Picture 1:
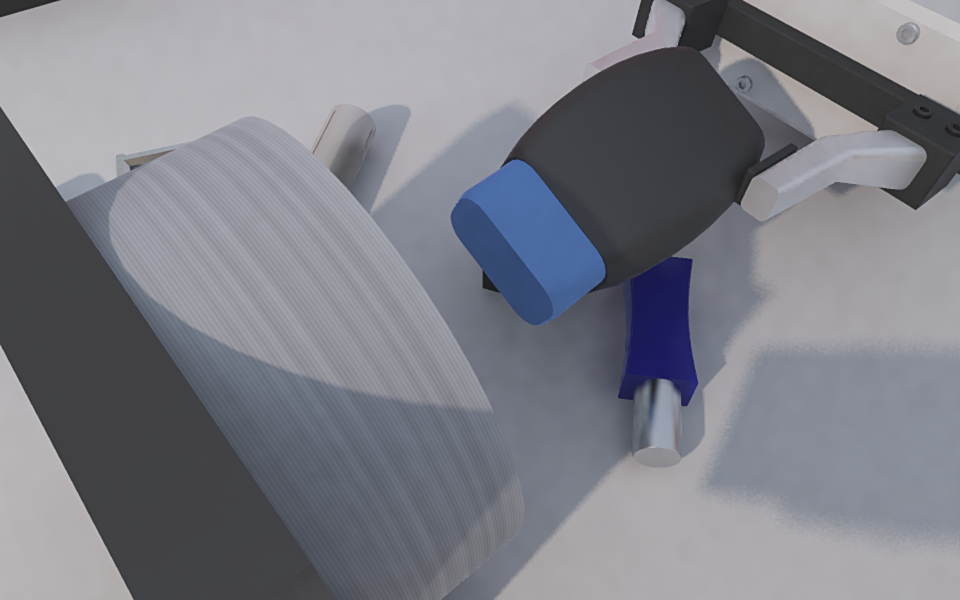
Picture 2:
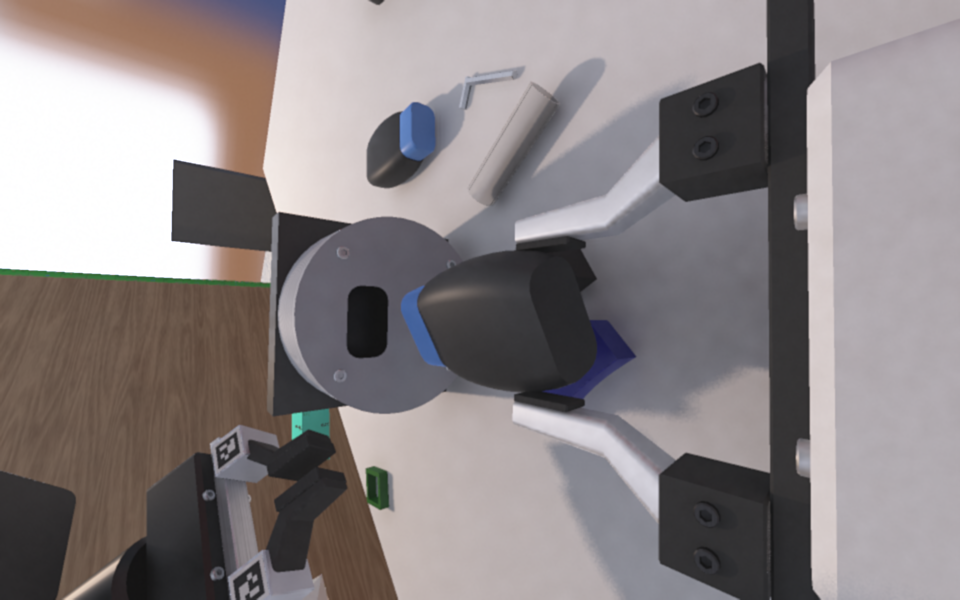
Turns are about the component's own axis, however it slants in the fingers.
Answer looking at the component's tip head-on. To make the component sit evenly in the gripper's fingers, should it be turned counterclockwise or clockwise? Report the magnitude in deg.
Counterclockwise, 26 degrees
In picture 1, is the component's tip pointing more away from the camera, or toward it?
Toward
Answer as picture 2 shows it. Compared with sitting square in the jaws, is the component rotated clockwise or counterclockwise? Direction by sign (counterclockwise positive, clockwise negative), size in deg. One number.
+26
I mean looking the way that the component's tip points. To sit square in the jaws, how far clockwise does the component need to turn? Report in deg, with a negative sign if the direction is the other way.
+26
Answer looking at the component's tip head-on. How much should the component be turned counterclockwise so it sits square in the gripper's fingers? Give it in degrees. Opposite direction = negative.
+26
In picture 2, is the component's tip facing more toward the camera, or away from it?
Away
